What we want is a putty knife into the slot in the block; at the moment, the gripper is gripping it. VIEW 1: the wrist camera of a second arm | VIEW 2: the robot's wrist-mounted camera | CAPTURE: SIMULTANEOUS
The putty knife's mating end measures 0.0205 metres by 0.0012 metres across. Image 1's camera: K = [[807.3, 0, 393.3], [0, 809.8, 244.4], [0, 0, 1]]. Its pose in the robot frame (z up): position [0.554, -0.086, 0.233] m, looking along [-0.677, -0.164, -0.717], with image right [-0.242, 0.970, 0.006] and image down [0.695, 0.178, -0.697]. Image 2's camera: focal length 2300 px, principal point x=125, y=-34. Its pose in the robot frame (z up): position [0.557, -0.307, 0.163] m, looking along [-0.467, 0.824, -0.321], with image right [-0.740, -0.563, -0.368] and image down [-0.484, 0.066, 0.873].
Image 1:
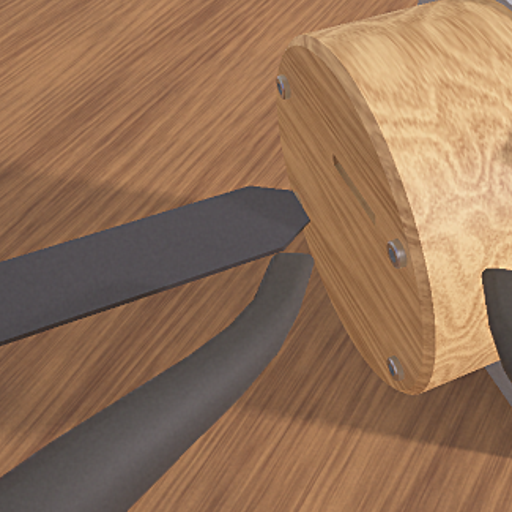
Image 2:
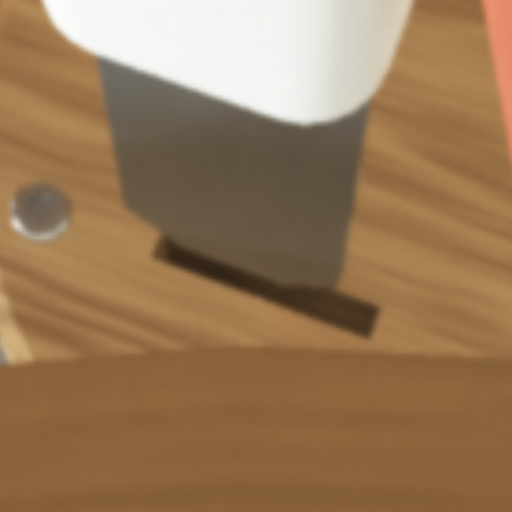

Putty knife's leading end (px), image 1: x=301, y=205
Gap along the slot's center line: 13.3 mm
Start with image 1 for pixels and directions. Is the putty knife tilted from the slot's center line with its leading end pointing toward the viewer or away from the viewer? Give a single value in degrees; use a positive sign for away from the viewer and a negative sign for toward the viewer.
0
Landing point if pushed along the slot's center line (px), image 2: x=234, y=295
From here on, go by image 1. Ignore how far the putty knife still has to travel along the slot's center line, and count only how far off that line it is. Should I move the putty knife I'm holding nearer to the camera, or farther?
I should move it farther.
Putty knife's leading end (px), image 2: x=233, y=263
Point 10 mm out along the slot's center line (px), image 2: x=266, y=257
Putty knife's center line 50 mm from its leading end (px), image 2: x=230, y=94
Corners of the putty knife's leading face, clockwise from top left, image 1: x=292, y=190, x=310, y=219, x=310, y=221, x=292, y=192
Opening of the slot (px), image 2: x=265, y=282
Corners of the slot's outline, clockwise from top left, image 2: x=163, y=225, x=381, y=306, x=369, y=340, x=151, y=258
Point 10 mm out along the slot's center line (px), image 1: x=311, y=202
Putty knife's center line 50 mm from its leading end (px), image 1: x=60, y=282
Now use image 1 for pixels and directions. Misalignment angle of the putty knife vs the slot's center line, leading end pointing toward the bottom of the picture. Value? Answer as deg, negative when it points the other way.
0
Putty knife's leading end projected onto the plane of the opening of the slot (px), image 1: x=357, y=187
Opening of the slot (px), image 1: x=353, y=189
